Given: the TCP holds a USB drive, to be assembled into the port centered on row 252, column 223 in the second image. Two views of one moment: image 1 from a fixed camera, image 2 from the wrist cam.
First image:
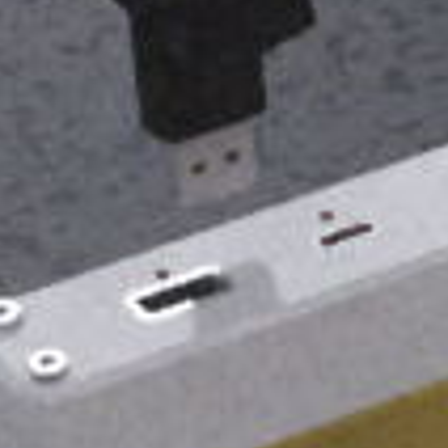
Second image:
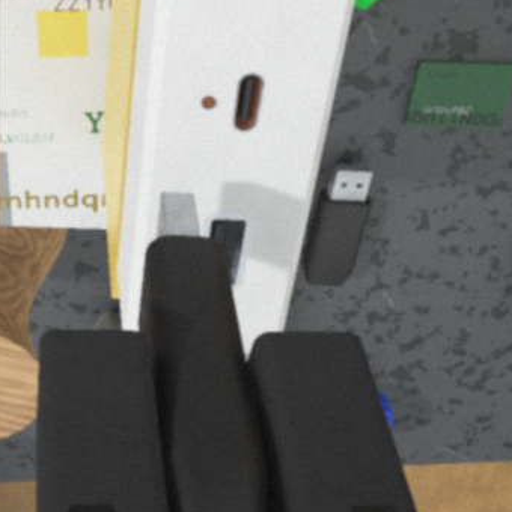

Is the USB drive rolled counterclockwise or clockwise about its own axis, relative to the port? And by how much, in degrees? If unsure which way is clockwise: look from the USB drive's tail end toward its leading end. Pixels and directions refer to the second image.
0 degrees
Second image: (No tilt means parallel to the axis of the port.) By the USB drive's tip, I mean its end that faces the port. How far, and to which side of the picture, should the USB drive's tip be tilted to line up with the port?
2° to the left
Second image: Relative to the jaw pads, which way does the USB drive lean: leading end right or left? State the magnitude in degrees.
Right, 4 degrees
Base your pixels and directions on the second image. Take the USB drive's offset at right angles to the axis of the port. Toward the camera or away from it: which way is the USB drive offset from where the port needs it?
Toward
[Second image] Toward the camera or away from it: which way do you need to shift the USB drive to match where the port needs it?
Away
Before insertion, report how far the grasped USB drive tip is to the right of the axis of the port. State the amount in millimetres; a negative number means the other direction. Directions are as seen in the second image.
-6
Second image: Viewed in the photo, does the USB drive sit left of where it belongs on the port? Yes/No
Yes
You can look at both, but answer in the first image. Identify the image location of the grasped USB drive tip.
(212,191)
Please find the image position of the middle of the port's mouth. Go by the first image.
(180,293)
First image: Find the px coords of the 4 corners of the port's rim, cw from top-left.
(131,299), (212,270), (230,287), (148,317)
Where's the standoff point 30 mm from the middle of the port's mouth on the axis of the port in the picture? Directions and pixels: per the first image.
(162,108)
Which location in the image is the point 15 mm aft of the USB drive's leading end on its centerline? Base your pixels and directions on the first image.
(202,97)
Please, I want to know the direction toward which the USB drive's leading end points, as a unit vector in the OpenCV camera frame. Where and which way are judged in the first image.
[0.13, 0.87, 0.48]
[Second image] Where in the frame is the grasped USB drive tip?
(173,226)
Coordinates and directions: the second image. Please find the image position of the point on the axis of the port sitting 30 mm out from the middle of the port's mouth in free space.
(263,414)
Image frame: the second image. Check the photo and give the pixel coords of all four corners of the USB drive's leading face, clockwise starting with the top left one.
(160,190), (194,192), (185,261), (153,259)
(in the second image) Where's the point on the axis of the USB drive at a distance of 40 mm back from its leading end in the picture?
(203,483)
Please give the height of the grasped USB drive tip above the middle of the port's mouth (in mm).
8 mm
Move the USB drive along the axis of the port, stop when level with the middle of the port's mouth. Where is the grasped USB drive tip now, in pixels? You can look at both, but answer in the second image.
(167,193)
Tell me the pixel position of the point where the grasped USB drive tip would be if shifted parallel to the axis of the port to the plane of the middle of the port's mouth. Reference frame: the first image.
(216,238)
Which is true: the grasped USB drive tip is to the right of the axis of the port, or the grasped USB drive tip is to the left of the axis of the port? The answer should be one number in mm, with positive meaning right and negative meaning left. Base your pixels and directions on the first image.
6
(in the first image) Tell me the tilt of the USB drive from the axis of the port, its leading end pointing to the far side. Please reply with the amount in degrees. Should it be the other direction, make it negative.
-2
